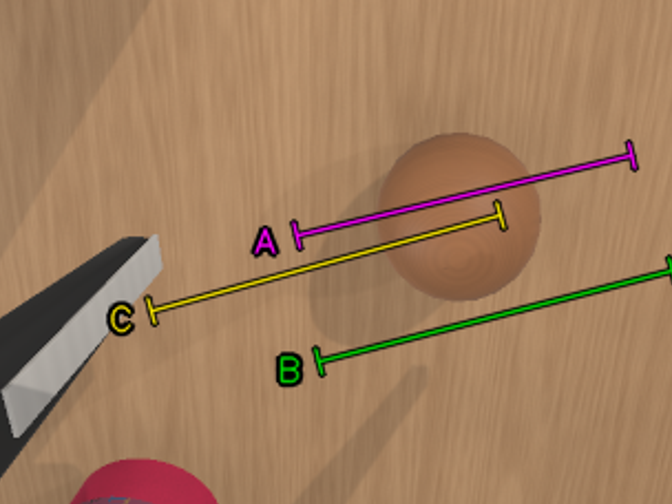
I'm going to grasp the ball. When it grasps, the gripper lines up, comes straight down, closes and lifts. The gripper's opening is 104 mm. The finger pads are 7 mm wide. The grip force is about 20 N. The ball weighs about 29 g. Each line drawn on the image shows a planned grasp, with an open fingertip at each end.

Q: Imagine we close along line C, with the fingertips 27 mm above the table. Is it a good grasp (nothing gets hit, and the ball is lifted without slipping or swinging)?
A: No
